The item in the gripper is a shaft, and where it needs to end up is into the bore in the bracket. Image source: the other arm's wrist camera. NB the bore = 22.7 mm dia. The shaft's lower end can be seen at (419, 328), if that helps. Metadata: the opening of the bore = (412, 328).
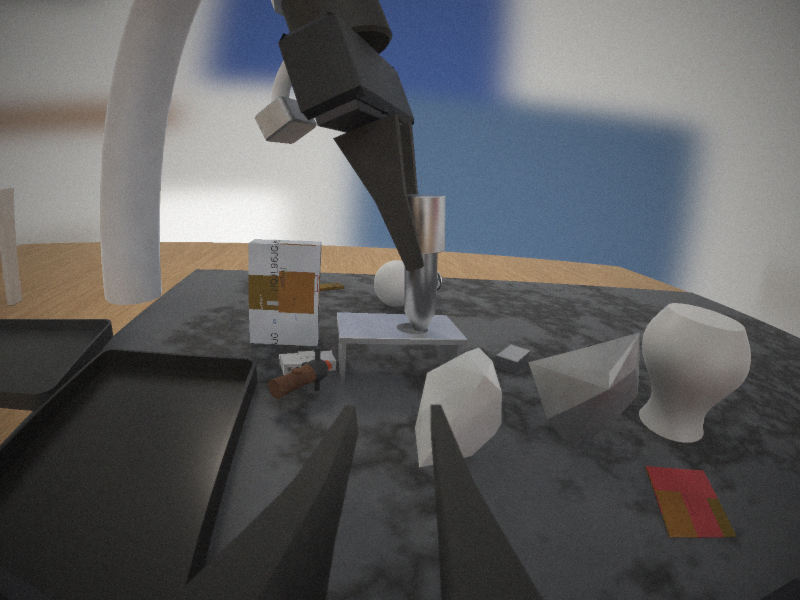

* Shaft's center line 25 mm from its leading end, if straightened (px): (423, 294)
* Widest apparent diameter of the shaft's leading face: 13 px
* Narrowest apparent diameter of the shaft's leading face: 5 px
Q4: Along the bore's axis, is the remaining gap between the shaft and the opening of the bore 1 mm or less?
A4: Yes
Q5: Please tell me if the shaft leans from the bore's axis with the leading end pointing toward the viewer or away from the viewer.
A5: Away
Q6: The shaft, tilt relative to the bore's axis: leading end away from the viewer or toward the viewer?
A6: Away
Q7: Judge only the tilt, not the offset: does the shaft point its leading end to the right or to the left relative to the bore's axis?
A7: Right
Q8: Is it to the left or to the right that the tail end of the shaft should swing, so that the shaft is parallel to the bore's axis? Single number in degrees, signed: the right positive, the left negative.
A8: +5
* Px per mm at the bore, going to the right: 1.4
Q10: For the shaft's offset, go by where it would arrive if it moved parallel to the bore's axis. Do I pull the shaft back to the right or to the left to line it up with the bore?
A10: left
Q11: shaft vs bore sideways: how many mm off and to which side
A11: 5 mm, right
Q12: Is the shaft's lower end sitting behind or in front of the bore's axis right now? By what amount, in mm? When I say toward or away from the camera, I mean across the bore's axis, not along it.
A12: 0 mm
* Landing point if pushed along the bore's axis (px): (419, 329)
